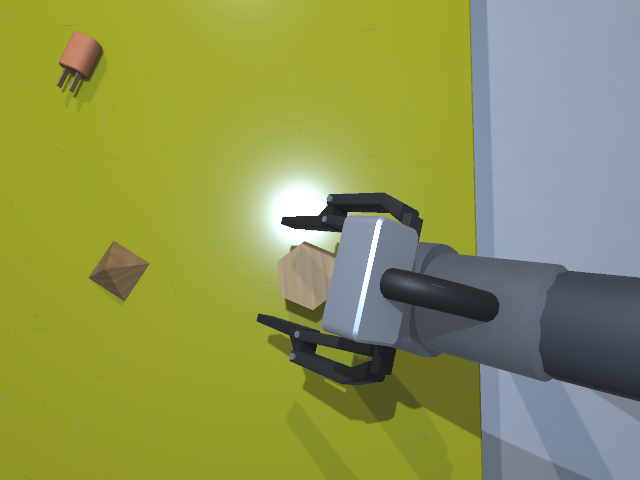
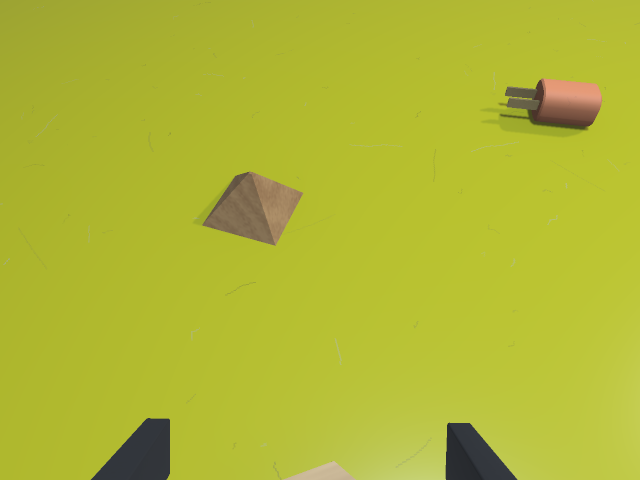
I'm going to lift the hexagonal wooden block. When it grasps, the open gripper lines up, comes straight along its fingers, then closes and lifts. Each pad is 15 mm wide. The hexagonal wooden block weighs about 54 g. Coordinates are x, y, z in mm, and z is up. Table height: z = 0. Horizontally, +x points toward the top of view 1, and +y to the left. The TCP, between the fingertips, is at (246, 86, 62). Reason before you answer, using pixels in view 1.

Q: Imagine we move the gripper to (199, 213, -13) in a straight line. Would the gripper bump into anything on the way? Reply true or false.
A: Path of the gripper's tip: (276, 270) to (147, 324)
Height above the table: 62 mm to -13 mm
After 118 mm, a finger hits the table at (171, 353).
Answer: true
